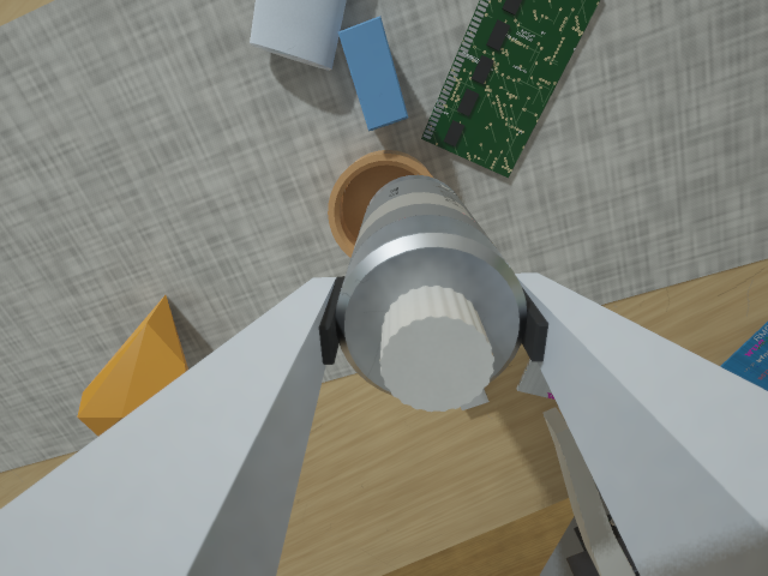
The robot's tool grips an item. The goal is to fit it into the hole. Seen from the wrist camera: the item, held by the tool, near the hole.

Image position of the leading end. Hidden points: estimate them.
(414, 226)
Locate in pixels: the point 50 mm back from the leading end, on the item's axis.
(422, 276)
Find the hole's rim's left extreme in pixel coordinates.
(338, 214)
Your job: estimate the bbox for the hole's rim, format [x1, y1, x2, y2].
[338, 165, 433, 260]
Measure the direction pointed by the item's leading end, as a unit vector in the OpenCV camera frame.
[0.03, -0.40, 0.92]
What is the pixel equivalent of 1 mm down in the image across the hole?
2.3
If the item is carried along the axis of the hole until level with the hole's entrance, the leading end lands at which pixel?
(411, 210)
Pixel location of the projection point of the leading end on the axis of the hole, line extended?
(384, 230)
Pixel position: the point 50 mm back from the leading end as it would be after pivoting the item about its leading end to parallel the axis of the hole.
(423, 271)
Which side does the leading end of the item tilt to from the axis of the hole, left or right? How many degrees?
Right, 0.1°
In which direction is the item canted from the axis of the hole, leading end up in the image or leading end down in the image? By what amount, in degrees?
Up, 1.5°
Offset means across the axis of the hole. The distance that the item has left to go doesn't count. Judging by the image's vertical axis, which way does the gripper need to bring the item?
Down
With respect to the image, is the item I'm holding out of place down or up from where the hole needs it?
up
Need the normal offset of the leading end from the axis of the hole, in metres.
0.011 m
